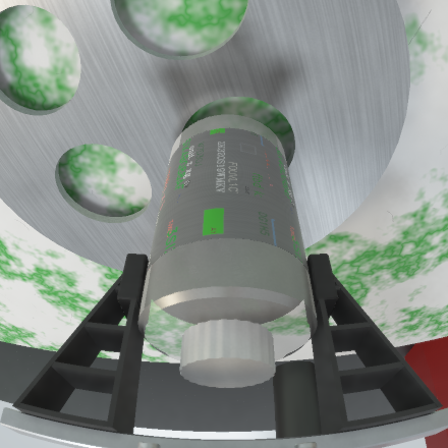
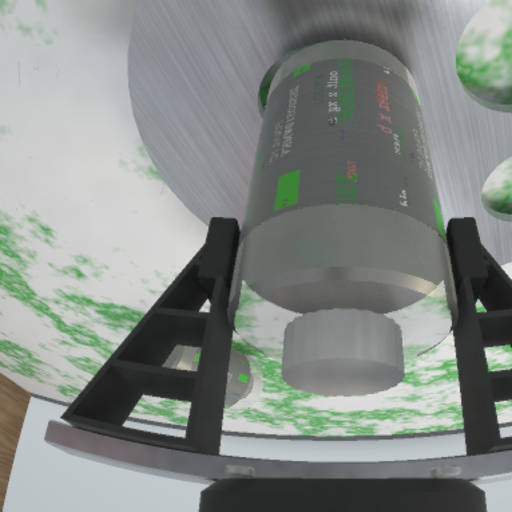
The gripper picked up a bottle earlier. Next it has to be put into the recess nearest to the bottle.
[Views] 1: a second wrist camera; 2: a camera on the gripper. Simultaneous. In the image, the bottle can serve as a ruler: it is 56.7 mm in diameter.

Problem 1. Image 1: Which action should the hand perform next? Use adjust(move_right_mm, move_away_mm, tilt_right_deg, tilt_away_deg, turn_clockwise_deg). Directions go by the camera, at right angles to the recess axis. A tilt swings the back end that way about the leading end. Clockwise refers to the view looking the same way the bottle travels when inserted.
adjust(5.0, -4.9, 0, -1, 0)
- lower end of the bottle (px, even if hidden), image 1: x=227, y=162
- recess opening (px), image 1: x=237, y=149
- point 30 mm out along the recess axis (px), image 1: x=239, y=188
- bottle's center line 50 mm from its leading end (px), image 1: x=227, y=239
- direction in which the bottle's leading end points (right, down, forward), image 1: [0.00, -0.61, 0.80]
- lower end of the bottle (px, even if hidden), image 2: x=343, y=102
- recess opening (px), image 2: x=330, y=105
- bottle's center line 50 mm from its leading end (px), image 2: x=343, y=203
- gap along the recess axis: 4.4 mm
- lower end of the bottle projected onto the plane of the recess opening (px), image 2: x=343, y=95
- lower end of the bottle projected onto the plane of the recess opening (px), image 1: x=227, y=157

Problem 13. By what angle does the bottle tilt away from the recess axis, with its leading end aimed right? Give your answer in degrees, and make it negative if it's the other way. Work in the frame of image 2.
0.0
